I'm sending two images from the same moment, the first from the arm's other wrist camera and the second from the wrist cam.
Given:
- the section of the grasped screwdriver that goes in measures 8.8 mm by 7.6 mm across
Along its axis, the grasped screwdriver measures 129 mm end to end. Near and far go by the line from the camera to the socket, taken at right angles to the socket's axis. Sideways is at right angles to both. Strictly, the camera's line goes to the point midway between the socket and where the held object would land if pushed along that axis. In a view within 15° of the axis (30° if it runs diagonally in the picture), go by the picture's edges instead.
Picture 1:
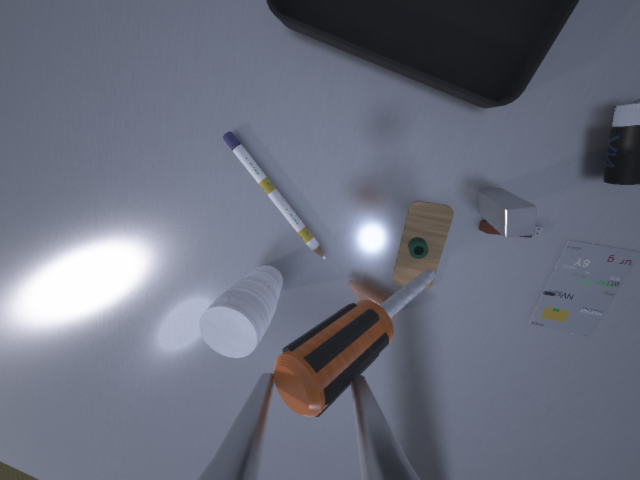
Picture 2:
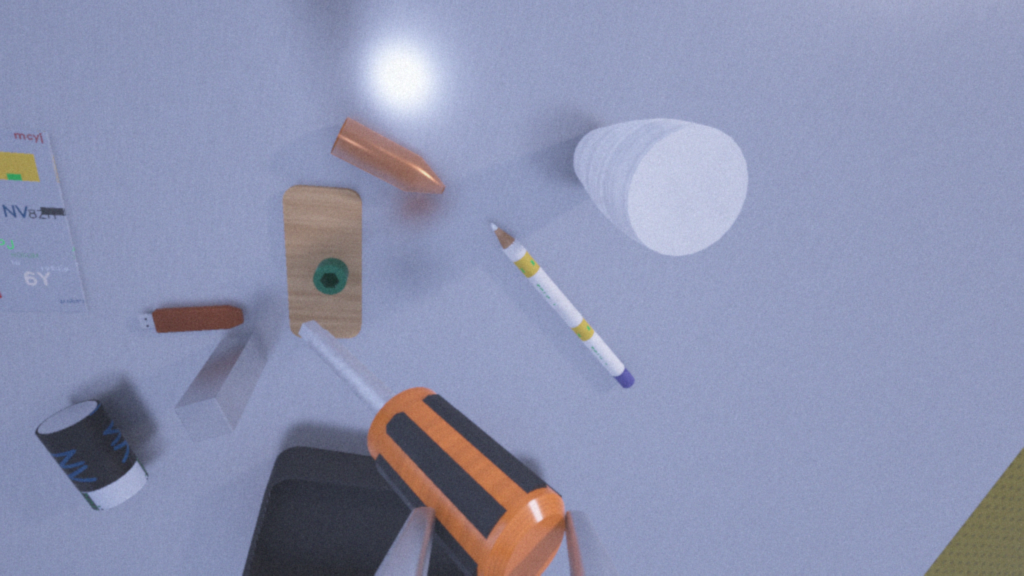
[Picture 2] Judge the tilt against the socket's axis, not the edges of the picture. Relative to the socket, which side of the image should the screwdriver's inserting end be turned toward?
Right
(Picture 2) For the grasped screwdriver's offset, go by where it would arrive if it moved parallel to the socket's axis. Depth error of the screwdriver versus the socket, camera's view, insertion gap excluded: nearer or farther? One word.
farther
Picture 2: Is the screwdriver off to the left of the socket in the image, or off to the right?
It's off to the left.
